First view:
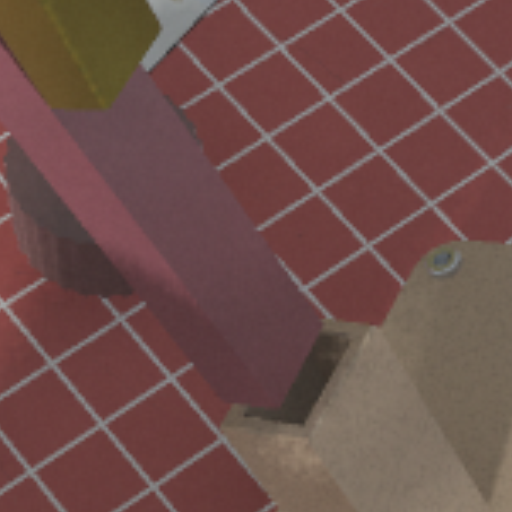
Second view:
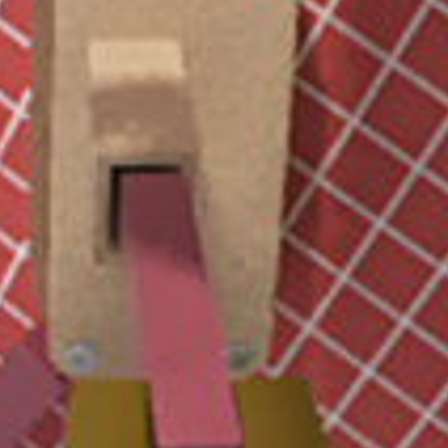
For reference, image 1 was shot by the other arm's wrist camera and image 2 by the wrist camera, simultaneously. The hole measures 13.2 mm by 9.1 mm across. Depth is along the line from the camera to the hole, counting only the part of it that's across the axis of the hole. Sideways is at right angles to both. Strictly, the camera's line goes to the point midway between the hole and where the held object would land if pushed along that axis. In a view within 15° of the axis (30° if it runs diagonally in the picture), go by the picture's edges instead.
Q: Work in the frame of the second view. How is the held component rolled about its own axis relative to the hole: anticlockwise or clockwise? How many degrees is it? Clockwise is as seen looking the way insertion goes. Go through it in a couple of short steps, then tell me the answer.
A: Across its tip, its midline runs from [120, 214] to [184, 213]
Matched to the hole, that would run from [120, 214] to [184, 214]
So it's rolled about 1° anticlockwise
Answer: Anticlockwise, 1°
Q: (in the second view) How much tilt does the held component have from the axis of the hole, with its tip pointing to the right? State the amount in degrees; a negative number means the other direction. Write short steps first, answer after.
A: Tip at [152, 214]
50 mm back along its center line: [186, 421]
If it were straight, that would be at [175, 429]
The difference has a component of 11.4 px to the right
At about 9.28 px/mm, that's 11.4 / 9.28 = 1.2 mm
Its back end leans asin(1.2 / 50) = 1° that way, so its tip points to the left
Answer: -1
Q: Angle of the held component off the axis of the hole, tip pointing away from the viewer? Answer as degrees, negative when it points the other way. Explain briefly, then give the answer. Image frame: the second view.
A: Tip at [152, 214]
50 mm back along its center line: [186, 421]
If it were straight, that would be at [175, 429]
The difference has a component of 6.8 px toward the viewer
At about 7.46 px/mm, that's 6.8 / 7.46 = 0.9 mm
Its back end leans asin(0.9 / 50) = 1° that way, so its tip points away from the viewer
Answer: +1
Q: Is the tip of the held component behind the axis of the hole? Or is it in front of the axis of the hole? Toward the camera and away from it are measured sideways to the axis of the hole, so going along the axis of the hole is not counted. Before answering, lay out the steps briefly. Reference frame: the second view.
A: The second view: tip at [152, 214], hole at [142, 210]
The first view: tip at [274, 364], hole at [296, 374]
Let g be the gap along the axis, d the offset away from the second view's camera, and s the offset to the right in the second view
s ≈ 1.3 mm
In the second view it looks 0.6 mm out along the axis: 0.47 g + 0.88 d - 0.01 s = 0.6
In the first view it looks 2.4 mm out along the axis: 0.74 g + 0.46 d + 0.49 s = 2.4
Solving: g = 2.9 mm, d = -0.9 mm
Answer: In front
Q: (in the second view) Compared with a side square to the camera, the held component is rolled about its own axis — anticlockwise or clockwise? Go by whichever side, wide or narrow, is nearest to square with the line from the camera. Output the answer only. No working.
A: Clockwise
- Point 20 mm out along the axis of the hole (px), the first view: [223, 266]
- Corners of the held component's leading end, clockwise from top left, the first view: [269, 320], [325, 326], [280, 411], [223, 403]
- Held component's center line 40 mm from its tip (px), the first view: [104, 136]
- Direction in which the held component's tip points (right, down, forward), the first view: [0.46, 0.59, 0.67]
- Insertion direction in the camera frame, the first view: [0.43, 0.60, 0.67]
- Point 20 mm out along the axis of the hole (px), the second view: [149, 285]
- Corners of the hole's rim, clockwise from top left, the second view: [110, 166], [178, 167], [174, 253], [107, 252]
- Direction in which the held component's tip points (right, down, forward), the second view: [-0.03, -0.29, 0.96]
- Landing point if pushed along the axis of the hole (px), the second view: [151, 203]
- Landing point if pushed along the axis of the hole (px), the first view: [285, 380]
